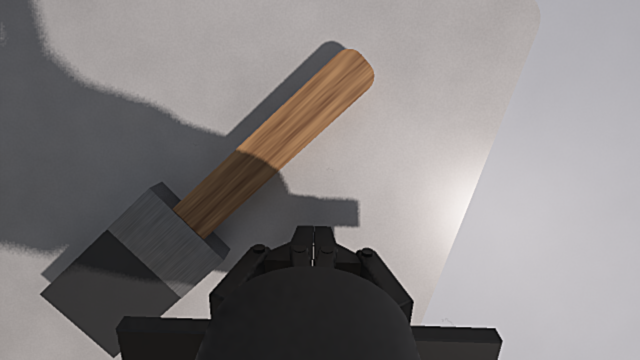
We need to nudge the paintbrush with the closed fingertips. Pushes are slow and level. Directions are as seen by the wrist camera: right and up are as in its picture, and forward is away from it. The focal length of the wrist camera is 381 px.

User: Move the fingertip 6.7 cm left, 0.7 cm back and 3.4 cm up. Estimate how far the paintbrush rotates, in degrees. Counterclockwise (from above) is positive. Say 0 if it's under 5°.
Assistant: 35

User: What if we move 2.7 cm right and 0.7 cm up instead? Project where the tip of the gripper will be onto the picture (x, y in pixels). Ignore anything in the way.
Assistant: [374, 222]
